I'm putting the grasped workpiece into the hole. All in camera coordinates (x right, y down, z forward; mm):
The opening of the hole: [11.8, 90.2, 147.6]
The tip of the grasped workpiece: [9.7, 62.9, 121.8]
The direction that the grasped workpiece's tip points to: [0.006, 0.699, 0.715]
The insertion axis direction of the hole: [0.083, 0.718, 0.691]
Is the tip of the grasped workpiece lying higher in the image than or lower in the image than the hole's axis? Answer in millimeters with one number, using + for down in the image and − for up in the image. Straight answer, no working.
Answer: -0.4

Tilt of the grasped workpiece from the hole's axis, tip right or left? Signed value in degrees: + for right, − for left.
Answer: -4

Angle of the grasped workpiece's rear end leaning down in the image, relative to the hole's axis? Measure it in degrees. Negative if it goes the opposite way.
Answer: 2

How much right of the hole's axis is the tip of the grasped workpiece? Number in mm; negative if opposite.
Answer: 1.0
